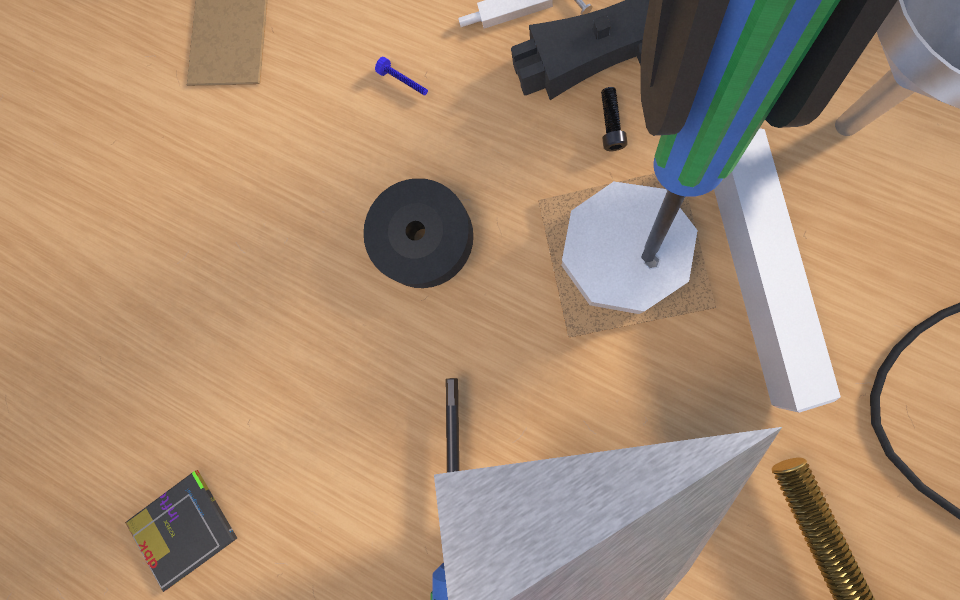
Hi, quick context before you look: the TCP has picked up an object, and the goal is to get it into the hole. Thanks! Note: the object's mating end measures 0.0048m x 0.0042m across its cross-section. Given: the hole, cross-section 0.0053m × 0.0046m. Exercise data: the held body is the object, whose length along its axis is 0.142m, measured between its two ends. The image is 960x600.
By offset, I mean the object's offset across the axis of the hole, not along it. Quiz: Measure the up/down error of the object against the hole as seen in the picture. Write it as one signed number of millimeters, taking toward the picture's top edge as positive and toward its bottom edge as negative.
+1.2 mm
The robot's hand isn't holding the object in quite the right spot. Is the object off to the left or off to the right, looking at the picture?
It's off to the left.
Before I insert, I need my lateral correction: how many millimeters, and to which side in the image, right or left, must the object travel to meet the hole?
1.9 mm, right
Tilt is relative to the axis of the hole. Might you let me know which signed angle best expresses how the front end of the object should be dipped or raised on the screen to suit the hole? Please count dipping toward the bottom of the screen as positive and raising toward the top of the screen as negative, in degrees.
-7°
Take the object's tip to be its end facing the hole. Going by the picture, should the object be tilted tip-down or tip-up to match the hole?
tip-up
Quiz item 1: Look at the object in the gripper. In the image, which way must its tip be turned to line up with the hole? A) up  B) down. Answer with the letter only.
A
